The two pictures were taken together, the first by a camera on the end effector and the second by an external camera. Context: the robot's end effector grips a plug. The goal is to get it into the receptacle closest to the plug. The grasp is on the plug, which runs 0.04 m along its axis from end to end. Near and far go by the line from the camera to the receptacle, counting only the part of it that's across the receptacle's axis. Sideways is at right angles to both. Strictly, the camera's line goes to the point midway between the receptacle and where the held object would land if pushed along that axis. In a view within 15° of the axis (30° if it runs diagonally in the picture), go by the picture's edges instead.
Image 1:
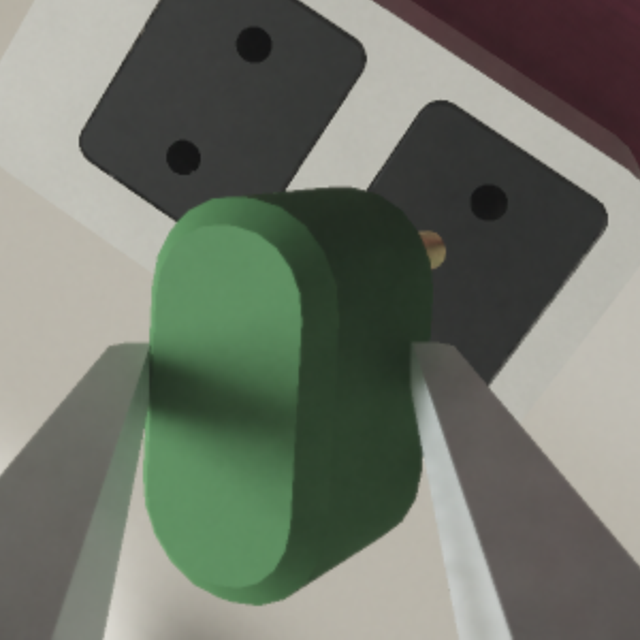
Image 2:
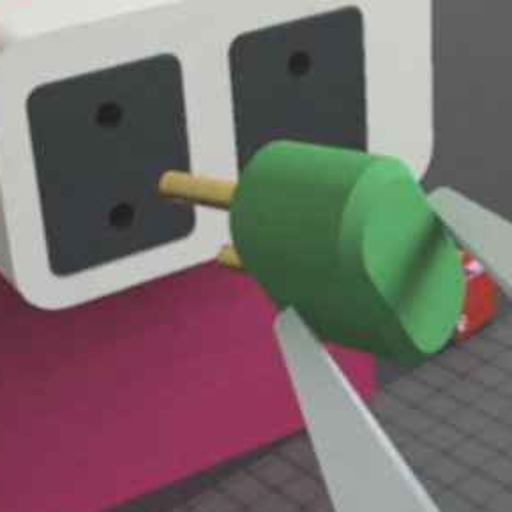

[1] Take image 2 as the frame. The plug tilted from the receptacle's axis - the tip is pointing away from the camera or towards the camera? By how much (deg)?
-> Towards, 11°
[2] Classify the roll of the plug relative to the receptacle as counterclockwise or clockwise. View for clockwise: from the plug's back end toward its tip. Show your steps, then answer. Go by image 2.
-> Across its tip, its midline runs from (190, 232) to (202, 211)
Matched to the receptacle, that would run from (187, 226) to (205, 216)
So it's rolled about 32° counterclockwise
Answer: Counterclockwise
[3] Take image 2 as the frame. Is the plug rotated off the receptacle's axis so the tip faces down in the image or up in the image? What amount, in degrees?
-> Down, 19°
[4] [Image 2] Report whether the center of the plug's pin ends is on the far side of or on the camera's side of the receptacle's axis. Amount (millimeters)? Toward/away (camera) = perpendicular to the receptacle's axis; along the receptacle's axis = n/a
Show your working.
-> Image 2: tip at (196, 221), receptacle at (115, 167)
Image 1: tip at (424, 333), receptacle at (449, 258)
Let g be the gap along the axis, d the offset away from image 2's camera, and s the offset downward in image 2
s ≈ -0.6 mm
In image 2 it looks 15.0 mm out along the axis: 0.53 g + 0.85 d = 15.0
In image 1 it looks 8.8 mm out along the axis: 0.27 g - 0.88 d - 0.39 s = 8.8
Solving: g = 29.4 mm, d = -0.7 mm
Answer: Camera's side, 0.7 mm
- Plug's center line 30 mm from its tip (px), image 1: (282, 384)
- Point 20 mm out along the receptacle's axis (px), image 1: (436, 302)
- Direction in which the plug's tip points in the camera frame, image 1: [0.53, -0.02, 0.85]
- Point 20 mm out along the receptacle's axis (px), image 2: (169, 206)
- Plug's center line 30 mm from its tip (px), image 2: (357, 254)
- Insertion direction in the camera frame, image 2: [-0.50, -0.32, 0.80]
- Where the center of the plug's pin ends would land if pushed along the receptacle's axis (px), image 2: (114, 161)
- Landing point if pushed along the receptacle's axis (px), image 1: (445, 264)
